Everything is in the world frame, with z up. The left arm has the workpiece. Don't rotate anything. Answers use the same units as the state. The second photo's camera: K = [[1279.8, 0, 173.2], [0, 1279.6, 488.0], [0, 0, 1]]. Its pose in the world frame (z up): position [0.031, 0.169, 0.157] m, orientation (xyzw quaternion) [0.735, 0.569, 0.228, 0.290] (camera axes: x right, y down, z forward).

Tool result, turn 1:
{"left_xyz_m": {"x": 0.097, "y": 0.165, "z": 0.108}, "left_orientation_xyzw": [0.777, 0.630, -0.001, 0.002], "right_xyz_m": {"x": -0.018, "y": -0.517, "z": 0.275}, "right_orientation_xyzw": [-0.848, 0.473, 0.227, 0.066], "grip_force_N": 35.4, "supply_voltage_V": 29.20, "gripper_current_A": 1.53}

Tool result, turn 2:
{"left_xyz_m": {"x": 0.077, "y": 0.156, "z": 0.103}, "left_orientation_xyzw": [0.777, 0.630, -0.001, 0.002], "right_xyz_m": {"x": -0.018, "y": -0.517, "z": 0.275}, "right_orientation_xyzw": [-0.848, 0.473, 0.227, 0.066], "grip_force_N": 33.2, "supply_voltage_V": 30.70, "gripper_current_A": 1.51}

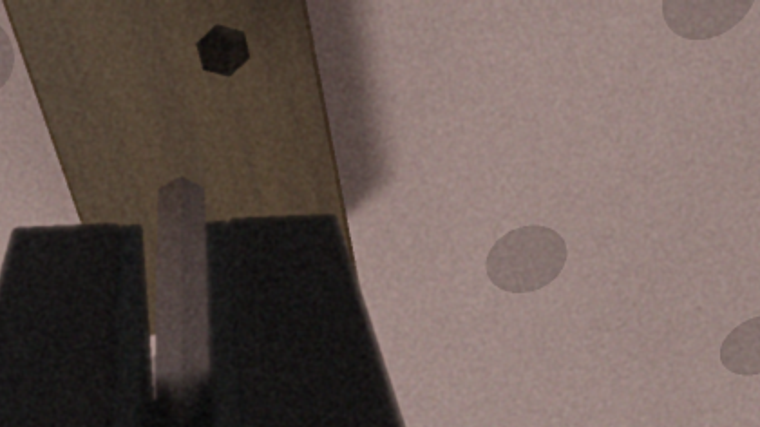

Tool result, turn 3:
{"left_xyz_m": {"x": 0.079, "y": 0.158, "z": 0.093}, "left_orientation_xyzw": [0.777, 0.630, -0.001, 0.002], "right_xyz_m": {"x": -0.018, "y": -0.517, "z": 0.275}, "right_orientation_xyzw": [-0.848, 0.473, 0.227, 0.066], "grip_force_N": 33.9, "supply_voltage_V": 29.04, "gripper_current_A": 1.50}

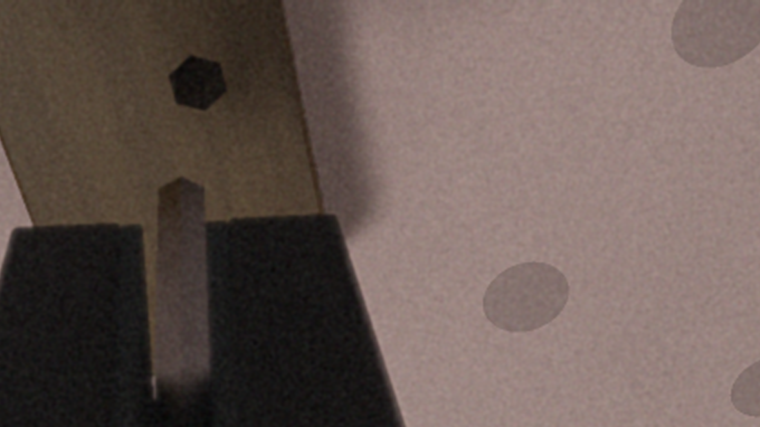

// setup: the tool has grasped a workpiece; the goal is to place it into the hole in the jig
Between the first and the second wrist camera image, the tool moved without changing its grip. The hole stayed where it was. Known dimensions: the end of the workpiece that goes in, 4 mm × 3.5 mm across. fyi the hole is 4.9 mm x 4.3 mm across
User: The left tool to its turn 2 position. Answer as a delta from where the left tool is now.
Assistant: {"x": -0.002, "y": -0.002, "z": 0.010}
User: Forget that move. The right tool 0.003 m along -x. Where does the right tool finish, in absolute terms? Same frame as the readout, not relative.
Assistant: {"x": -0.021, "y": -0.517, "z": 0.275}
